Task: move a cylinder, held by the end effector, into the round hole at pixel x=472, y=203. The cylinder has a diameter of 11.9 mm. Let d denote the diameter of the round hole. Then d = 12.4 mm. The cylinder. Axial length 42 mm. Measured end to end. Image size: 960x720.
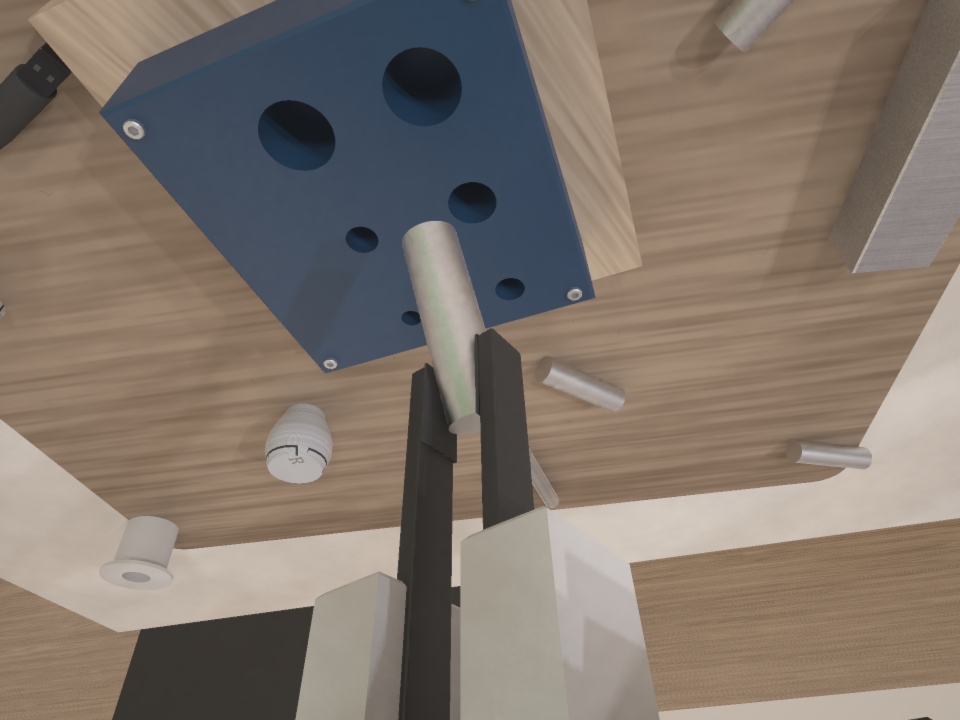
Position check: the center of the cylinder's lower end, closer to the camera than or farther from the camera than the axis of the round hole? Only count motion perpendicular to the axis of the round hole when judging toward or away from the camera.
closer

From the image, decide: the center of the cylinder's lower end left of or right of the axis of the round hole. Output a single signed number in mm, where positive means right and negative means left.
-10

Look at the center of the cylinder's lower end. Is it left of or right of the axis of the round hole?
left

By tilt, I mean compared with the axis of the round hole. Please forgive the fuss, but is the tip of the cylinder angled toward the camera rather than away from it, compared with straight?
Yes

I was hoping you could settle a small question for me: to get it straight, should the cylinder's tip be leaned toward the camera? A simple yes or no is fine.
No

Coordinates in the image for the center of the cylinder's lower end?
(429,239)

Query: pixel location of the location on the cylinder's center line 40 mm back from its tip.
(477,411)

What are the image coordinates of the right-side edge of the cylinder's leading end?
(456,233)

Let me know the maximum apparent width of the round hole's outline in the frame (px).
48 px

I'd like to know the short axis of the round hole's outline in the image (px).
41 px

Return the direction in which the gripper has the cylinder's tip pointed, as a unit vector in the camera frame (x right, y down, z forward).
[-0.26, -0.88, 0.40]

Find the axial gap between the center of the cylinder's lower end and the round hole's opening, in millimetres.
28 mm

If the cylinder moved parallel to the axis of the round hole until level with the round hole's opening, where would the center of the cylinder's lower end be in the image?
(431,167)

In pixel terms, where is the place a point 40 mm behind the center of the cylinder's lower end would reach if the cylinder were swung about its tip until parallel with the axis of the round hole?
(424,384)
